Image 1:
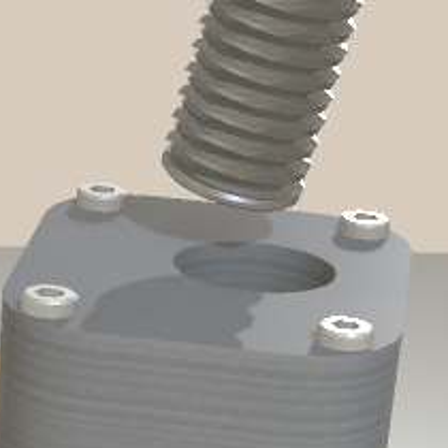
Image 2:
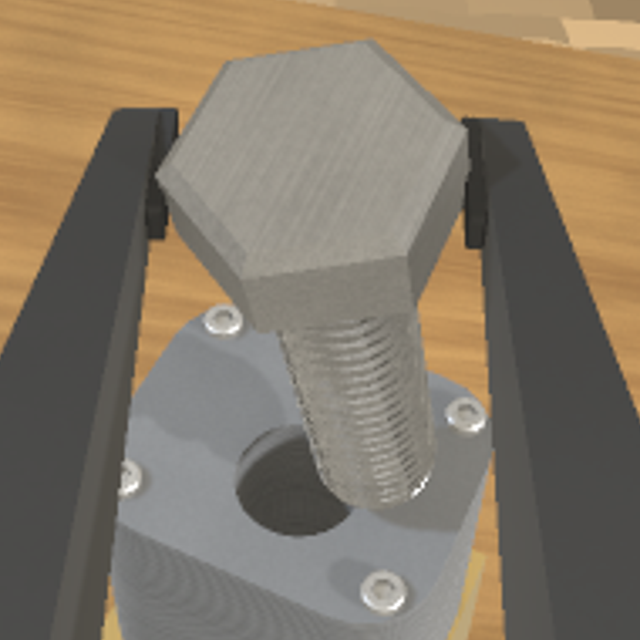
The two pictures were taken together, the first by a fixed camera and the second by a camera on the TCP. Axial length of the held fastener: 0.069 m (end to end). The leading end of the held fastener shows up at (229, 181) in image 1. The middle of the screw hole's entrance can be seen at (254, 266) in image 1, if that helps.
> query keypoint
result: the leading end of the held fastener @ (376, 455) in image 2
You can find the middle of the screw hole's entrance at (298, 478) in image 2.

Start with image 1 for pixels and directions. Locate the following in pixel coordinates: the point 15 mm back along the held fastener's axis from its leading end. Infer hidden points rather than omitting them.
(269, 47)

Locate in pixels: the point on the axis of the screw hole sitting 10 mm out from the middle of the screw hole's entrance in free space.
(264, 172)

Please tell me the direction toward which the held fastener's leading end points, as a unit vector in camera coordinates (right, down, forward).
[-0.25, 0.79, 0.56]

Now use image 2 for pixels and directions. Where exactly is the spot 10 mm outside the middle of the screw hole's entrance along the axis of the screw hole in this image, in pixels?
(299, 437)

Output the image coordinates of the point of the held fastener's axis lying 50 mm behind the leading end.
(332, 251)

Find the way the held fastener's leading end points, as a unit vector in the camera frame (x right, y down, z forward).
[0.11, 0.57, 0.81]

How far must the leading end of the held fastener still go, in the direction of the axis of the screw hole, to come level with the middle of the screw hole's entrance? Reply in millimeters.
6 mm

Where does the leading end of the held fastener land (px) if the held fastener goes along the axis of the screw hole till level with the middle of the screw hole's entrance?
(373, 480)

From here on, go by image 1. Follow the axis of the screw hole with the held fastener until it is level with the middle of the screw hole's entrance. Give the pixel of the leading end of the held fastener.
(224, 237)

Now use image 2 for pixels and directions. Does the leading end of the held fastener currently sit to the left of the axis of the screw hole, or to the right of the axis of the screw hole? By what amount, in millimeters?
Right, 10 mm

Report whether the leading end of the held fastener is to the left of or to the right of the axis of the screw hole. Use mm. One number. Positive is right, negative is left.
10

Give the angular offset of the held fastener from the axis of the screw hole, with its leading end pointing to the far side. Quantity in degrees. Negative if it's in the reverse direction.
9

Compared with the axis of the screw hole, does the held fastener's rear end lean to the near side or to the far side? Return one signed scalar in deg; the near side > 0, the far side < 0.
9

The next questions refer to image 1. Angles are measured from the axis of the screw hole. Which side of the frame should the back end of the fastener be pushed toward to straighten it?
Left

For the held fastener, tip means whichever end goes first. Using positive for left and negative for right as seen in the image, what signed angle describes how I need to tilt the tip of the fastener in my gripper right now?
-11°

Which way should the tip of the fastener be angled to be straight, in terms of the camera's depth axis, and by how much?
Toward the camera, 5°
